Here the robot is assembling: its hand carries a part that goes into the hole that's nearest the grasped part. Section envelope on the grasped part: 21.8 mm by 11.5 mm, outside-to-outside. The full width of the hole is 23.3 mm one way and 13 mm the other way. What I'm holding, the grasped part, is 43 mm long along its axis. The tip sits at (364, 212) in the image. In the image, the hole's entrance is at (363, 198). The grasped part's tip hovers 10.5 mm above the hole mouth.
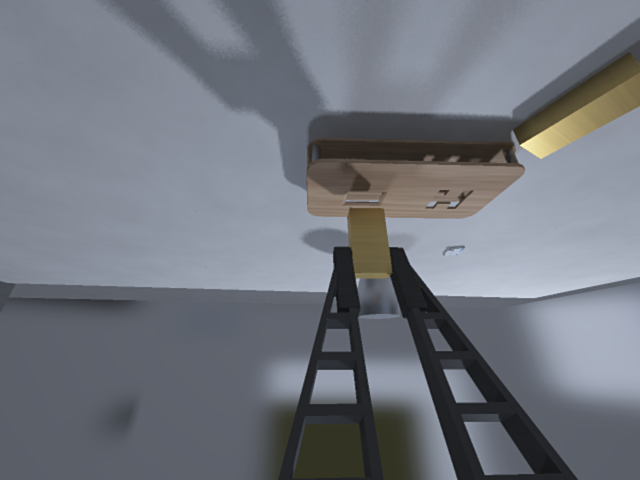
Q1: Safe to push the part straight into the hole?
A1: Yes. It's lined up and straight, so slide it straight in.

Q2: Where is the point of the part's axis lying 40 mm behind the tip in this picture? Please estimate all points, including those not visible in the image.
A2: (370, 271)

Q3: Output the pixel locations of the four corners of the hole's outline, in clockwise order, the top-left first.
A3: (347, 192), (383, 193), (378, 204), (345, 203)

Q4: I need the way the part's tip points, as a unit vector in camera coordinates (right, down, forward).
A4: [0.00, -0.91, 0.41]

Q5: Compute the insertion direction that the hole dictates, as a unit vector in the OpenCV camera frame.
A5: [0.00, -0.91, 0.41]

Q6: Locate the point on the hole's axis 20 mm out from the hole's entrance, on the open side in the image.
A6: (366, 225)

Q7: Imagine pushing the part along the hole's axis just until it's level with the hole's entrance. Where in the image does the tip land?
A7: (363, 199)
